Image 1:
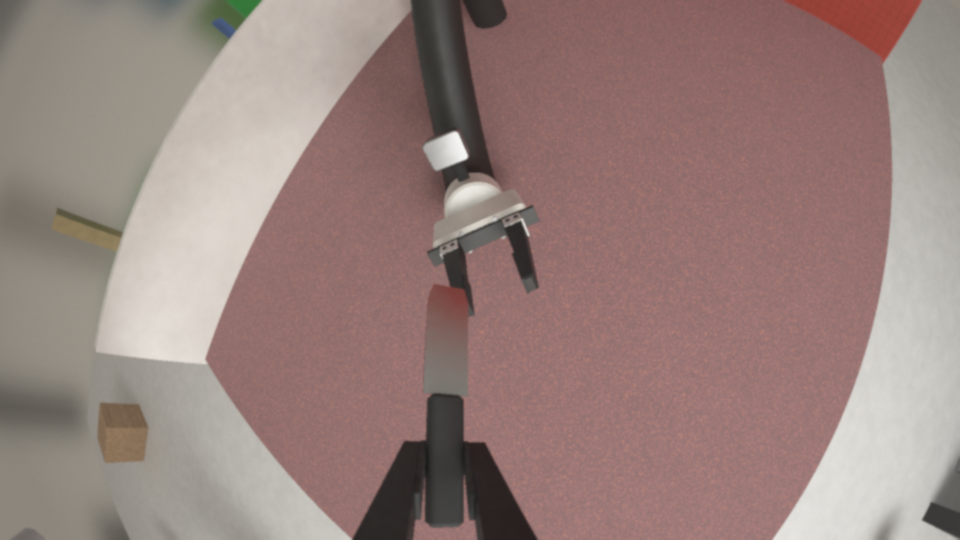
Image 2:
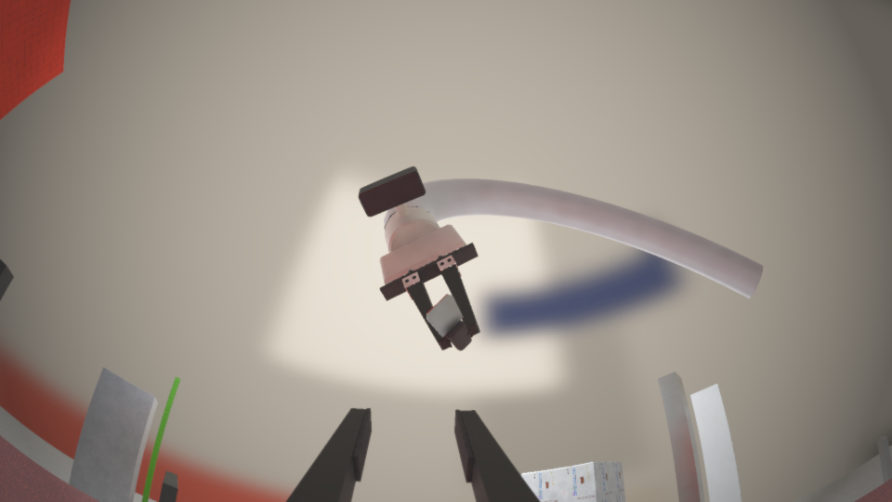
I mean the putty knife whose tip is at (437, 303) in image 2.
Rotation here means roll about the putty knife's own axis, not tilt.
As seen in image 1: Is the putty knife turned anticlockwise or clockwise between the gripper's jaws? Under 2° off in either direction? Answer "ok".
clockwise

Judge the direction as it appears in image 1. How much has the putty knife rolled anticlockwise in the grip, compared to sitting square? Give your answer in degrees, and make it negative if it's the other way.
-19

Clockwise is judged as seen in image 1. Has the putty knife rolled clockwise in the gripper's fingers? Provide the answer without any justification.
yes

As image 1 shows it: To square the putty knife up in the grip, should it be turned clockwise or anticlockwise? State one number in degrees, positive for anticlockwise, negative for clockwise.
19
